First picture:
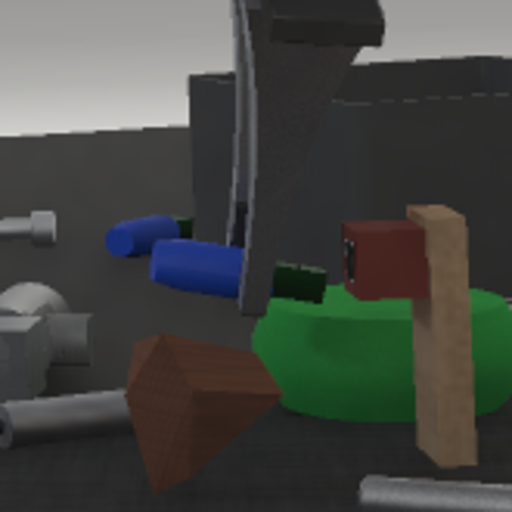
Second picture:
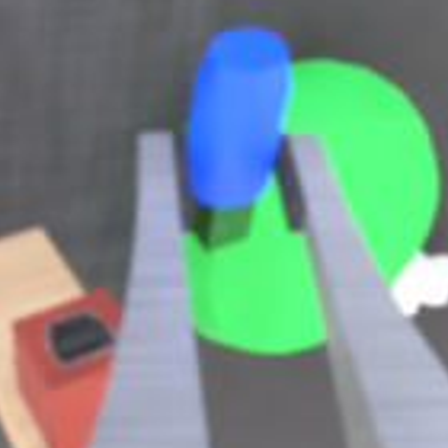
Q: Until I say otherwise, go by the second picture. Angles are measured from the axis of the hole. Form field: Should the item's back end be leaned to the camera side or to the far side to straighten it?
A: The back end should be leaned 10° to the far side.
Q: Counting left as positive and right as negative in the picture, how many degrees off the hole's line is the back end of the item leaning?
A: -5°
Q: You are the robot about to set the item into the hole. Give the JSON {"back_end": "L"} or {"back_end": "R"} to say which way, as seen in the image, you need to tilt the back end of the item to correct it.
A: {"back_end": "L"}
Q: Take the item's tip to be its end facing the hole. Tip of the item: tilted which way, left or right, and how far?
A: 5° to the left
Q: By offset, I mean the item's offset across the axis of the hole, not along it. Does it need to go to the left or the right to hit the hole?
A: left
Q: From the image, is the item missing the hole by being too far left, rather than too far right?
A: No
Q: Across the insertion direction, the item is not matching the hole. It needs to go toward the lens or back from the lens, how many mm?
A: Toward the lens, 22.2 mm.
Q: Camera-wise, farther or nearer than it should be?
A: Farther
